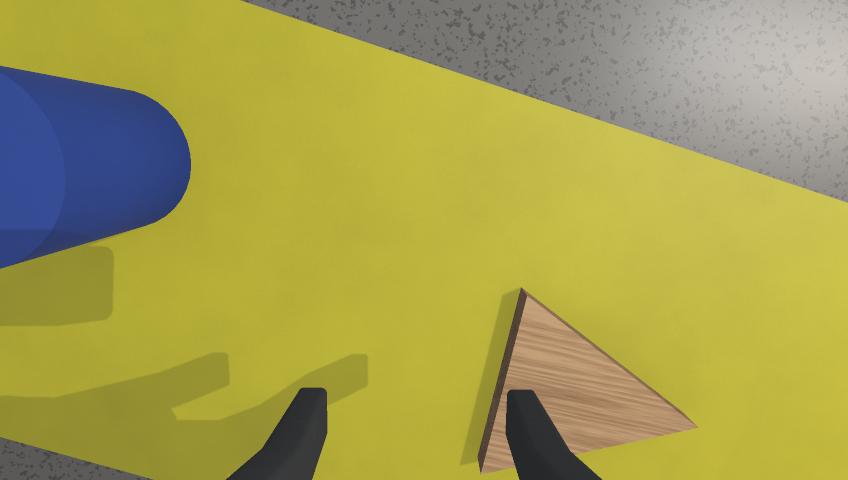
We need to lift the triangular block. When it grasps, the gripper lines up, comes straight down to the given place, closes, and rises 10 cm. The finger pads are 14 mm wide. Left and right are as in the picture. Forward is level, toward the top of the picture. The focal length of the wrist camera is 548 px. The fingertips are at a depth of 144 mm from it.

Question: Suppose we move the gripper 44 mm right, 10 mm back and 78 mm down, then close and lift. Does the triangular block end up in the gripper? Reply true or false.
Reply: false

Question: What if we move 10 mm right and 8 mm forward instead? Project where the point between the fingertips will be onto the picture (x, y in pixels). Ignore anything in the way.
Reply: (455, 385)
